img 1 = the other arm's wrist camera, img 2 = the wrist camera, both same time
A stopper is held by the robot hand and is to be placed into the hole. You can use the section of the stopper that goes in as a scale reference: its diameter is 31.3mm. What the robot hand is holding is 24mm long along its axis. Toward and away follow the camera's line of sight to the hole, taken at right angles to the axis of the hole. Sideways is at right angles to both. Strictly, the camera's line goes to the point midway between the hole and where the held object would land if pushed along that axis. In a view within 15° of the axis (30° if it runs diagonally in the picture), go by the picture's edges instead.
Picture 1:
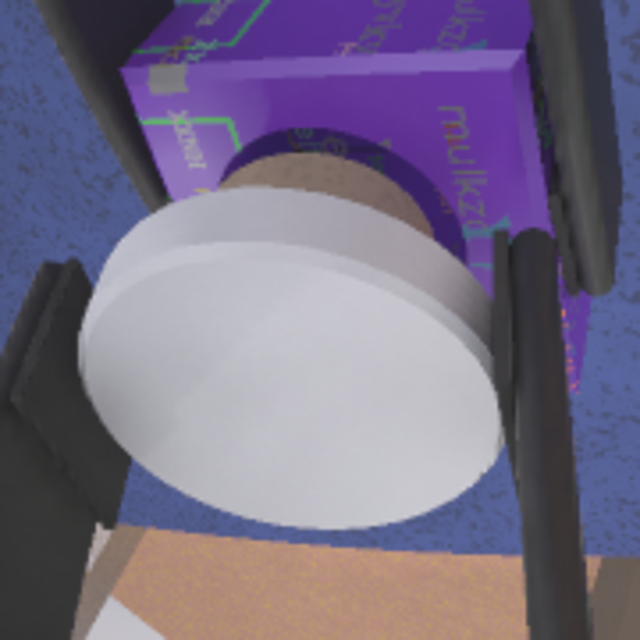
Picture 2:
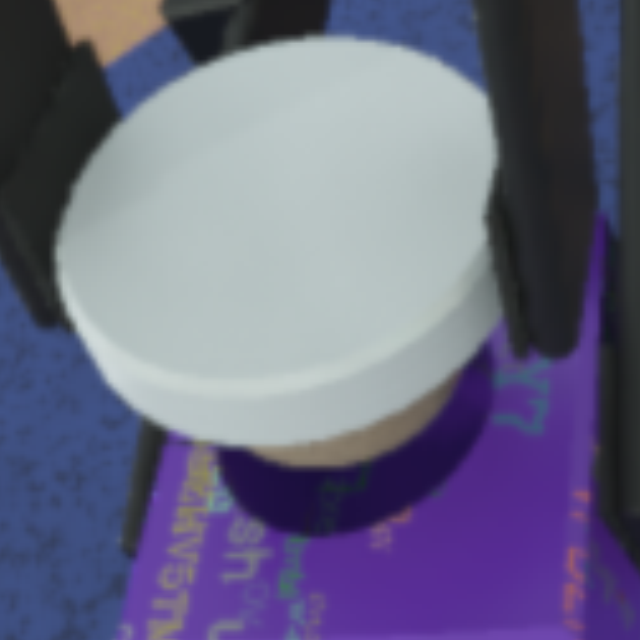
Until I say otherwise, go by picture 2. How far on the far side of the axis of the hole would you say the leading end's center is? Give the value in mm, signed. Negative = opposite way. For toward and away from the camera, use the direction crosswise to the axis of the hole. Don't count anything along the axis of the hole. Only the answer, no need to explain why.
2
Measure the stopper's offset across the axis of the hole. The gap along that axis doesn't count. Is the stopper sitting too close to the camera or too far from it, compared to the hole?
Too far
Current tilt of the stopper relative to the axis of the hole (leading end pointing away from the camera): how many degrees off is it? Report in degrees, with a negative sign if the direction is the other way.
7
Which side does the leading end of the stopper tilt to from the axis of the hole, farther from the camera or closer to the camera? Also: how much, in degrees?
Farther, 7°
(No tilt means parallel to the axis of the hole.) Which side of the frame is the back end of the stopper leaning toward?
Right
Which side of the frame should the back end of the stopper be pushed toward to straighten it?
Left
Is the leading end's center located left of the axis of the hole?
No
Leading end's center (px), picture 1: (318, 250)
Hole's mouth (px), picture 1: (338, 238)
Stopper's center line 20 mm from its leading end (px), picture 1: (293, 385)
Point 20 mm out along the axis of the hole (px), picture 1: (284, 363)
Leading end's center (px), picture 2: (335, 353)
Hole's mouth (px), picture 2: (350, 403)
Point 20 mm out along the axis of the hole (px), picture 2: (271, 276)
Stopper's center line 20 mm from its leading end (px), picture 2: (287, 220)
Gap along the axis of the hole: 5 mm
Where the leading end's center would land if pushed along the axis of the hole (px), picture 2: (353, 382)
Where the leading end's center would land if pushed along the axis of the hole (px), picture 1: (331, 221)
